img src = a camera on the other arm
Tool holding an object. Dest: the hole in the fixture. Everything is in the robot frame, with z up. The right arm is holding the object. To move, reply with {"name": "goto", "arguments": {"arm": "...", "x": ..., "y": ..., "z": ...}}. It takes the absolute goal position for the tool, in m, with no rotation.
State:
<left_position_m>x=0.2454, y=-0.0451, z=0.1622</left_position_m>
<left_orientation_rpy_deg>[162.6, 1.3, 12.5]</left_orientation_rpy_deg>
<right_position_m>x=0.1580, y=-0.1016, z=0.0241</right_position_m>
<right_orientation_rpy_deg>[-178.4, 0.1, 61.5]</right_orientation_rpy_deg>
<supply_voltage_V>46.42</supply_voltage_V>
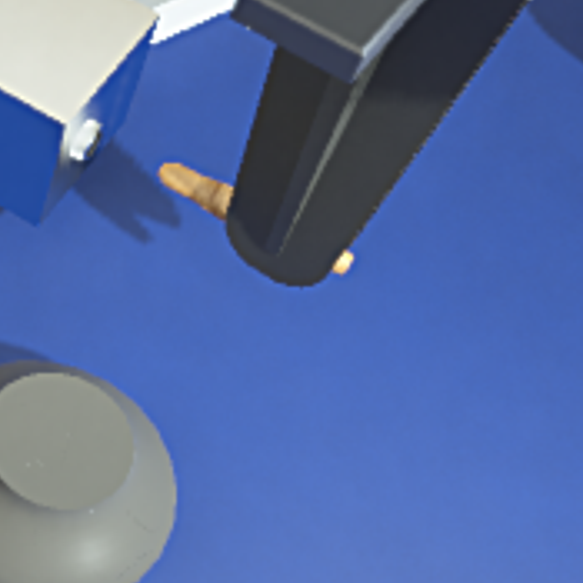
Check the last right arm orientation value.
[-178.4, 0.1, 61.5]
